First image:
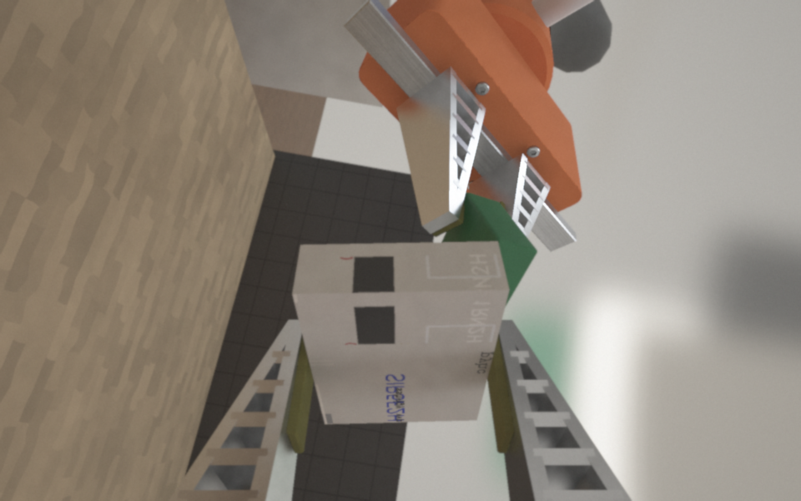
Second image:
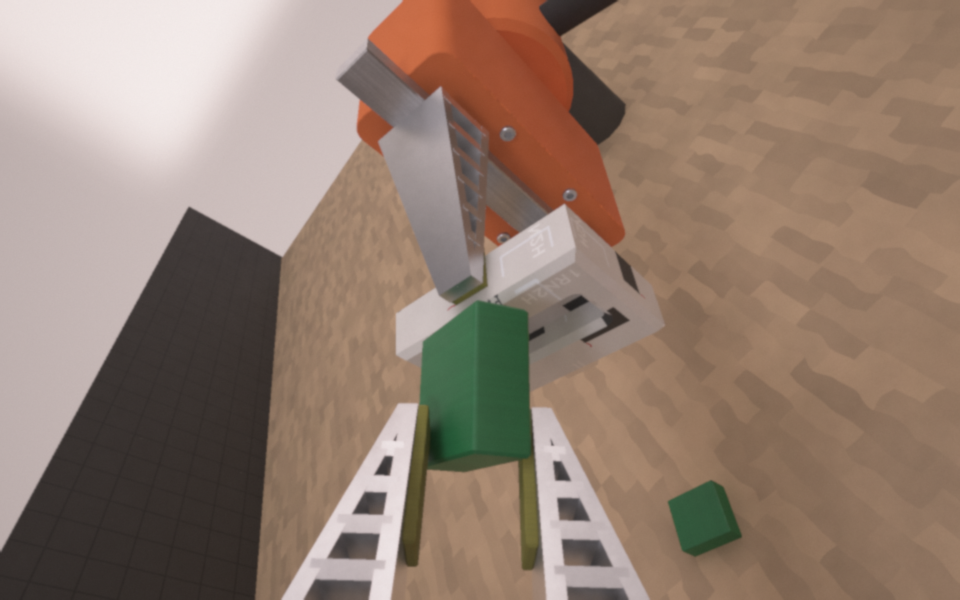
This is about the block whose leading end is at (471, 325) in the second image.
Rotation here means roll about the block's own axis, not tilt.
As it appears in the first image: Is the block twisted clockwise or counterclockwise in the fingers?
counterclockwise
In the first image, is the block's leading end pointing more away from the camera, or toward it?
toward
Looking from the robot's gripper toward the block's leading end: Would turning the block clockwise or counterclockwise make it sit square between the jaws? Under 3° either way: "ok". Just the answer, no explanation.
counterclockwise
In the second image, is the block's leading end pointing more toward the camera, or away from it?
away
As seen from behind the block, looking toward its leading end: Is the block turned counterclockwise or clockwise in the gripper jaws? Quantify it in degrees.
26° clockwise
